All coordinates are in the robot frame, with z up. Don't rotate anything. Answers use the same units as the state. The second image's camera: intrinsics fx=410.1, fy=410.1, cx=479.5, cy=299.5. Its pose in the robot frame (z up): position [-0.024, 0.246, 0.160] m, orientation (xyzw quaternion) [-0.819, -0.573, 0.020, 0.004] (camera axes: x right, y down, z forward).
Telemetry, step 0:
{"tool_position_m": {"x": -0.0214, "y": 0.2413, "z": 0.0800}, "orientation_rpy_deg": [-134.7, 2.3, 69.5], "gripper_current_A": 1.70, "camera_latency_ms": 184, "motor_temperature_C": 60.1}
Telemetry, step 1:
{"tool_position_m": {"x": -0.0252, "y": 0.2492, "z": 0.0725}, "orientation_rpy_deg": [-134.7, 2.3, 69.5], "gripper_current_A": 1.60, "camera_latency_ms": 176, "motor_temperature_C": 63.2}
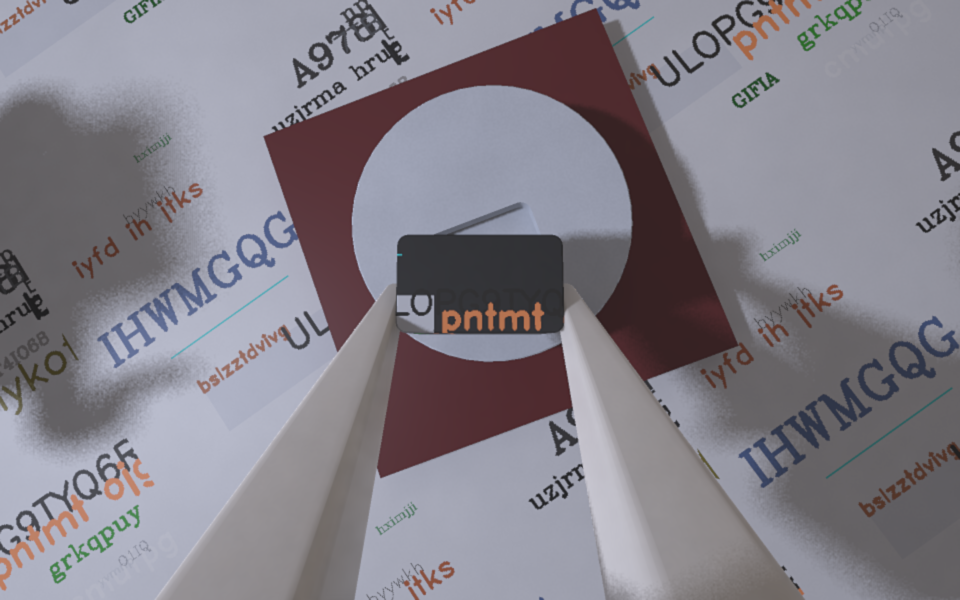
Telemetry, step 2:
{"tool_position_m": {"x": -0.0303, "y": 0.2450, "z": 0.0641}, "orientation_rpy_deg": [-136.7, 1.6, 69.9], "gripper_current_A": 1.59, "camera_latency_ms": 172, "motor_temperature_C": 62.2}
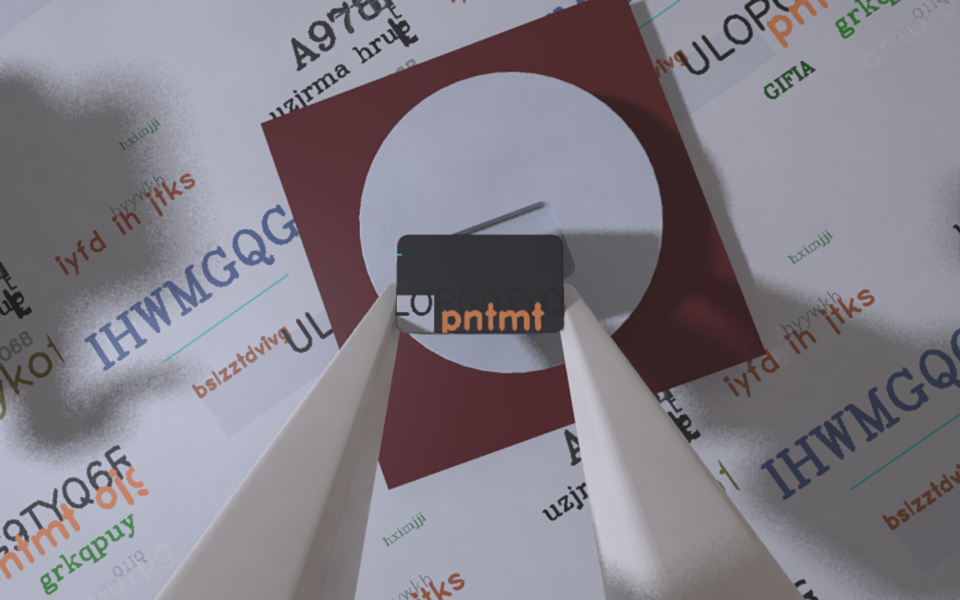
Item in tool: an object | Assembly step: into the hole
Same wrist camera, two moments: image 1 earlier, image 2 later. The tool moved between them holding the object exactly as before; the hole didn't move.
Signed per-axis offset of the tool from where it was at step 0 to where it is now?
{"x": -0.0089, "y": 0.0037, "z": -0.0159}

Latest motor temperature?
62.2 C

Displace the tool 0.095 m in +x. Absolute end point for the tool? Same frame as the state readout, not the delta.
{"x": 0.0647, "y": 0.2450, "z": 0.0641}
